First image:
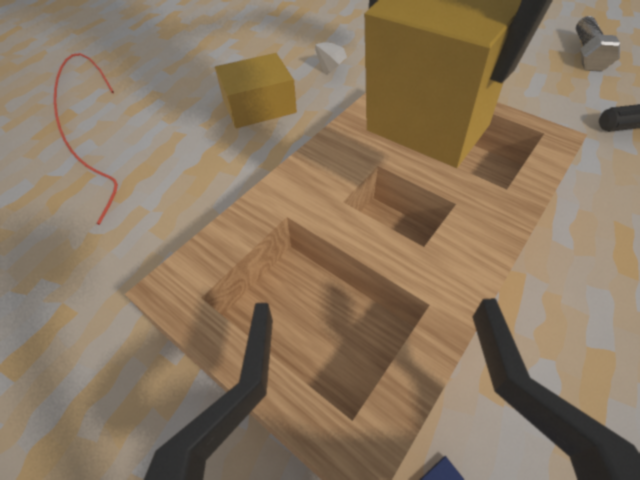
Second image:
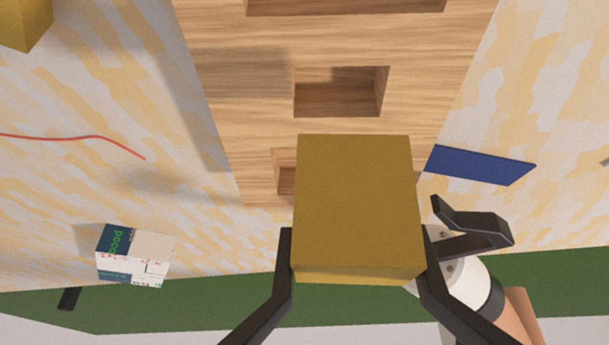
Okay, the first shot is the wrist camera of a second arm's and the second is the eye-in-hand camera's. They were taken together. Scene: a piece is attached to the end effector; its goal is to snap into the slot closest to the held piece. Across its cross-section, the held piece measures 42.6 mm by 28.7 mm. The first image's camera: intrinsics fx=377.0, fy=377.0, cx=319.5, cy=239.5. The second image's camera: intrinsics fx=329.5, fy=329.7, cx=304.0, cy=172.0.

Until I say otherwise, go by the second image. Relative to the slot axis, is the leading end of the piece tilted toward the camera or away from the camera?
toward
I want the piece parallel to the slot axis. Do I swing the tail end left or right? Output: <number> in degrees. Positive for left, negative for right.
-3
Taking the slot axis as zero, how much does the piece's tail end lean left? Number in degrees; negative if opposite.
3
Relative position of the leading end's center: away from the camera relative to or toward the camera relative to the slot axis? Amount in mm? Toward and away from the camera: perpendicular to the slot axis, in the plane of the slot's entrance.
toward, 5.9 mm
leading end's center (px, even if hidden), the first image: (426, 128)
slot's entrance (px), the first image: (399, 203)
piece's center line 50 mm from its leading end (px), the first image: (445, 7)
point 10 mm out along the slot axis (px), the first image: (402, 189)
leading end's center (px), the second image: (349, 152)
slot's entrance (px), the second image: (338, 94)
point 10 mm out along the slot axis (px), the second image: (339, 107)
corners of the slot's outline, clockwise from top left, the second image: (289, 67), (390, 65), (379, 117), (293, 118)
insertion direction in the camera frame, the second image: [0.01, -0.81, 0.58]
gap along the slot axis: 44.0 mm
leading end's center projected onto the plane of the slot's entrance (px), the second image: (343, 84)
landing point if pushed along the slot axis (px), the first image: (409, 198)
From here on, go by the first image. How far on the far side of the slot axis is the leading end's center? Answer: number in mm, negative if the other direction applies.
5.0
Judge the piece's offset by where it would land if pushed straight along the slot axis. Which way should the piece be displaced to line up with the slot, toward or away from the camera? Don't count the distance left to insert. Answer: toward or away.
toward
